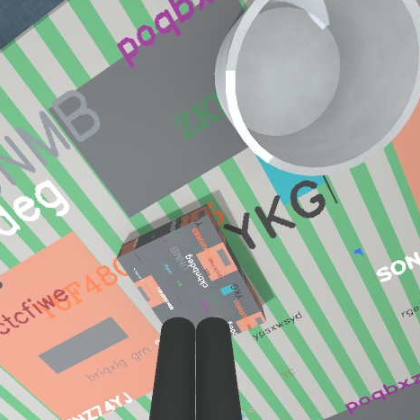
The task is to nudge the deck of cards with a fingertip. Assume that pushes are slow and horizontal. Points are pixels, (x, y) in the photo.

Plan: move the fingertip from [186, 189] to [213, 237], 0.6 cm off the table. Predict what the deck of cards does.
It slides, and turns clockwise by about 20° (seen from above).

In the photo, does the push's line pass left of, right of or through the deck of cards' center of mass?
Right of it

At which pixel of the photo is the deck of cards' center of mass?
[195, 283]

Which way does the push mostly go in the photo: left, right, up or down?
down
